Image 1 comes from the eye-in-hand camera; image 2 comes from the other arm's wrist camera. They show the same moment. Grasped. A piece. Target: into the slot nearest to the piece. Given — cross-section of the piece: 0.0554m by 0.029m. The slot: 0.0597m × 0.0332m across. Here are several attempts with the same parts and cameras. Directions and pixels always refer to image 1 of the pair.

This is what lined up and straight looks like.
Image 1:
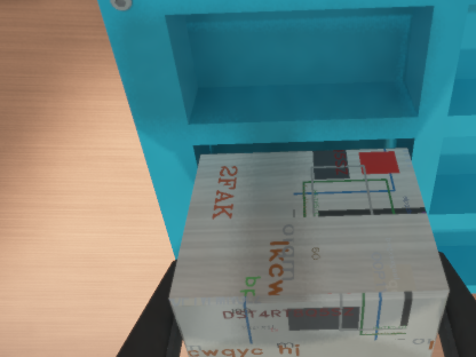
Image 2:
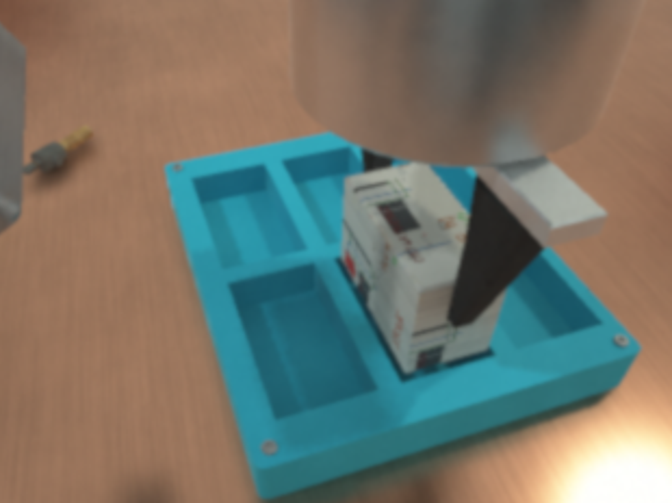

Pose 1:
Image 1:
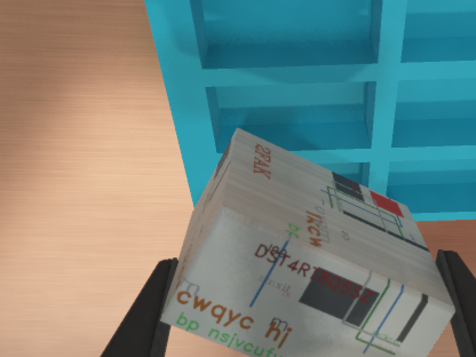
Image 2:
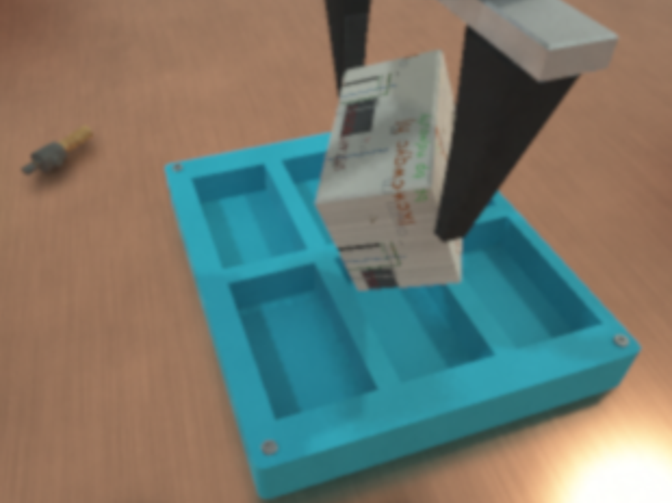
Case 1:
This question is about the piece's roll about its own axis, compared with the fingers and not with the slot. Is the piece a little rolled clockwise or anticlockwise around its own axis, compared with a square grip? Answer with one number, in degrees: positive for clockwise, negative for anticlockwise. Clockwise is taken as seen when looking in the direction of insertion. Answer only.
30

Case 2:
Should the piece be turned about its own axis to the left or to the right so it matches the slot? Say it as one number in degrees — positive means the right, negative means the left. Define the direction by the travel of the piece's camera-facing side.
-30

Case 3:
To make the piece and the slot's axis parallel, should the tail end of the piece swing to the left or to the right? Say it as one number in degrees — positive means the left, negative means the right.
2

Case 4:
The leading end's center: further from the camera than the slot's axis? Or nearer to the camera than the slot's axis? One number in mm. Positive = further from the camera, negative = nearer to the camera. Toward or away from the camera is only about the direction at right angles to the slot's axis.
-1
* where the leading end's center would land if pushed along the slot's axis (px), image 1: [298, 116]
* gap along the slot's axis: 37 mm

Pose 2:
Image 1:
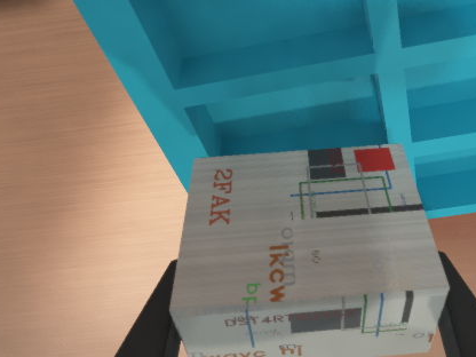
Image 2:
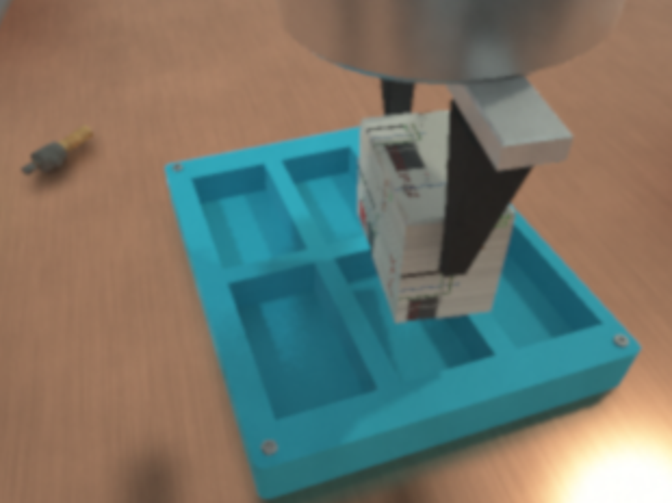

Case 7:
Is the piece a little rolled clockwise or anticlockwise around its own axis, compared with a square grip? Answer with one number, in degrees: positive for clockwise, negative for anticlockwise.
0

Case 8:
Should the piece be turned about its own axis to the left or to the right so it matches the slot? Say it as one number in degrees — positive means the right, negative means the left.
-11

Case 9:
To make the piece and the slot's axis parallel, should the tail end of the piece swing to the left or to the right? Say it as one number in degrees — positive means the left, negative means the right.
2

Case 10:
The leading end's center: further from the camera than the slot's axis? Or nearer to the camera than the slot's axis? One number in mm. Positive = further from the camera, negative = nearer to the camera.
1
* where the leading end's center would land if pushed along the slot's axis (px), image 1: [298, 130]
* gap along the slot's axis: 19 mm

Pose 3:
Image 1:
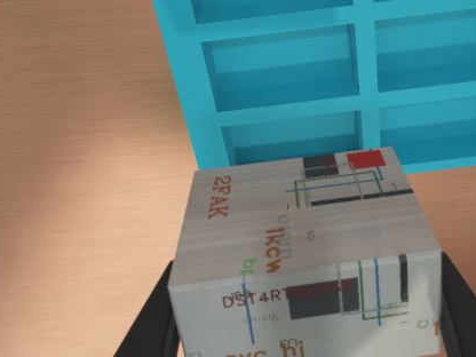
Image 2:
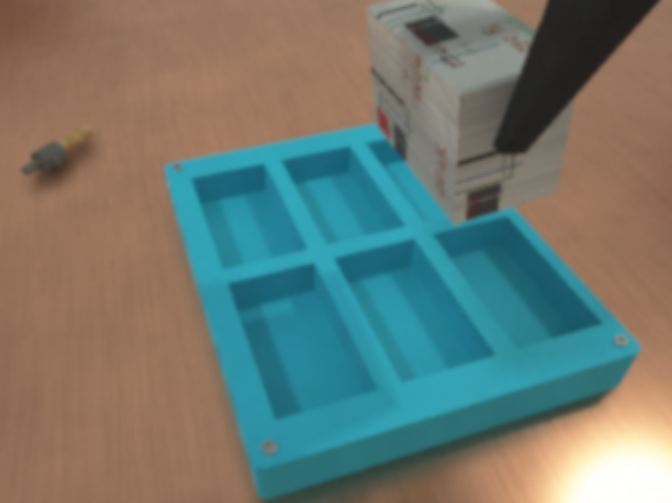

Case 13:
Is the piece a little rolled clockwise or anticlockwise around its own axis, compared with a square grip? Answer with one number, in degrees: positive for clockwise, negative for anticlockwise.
-3

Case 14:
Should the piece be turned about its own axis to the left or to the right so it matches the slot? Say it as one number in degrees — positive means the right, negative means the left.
-2

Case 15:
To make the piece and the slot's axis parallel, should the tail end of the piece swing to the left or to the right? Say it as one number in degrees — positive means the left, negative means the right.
2

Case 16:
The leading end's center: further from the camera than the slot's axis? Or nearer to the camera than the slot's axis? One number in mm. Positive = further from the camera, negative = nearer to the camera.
9
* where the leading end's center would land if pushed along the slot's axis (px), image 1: [292, 88]
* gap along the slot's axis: 57 mm
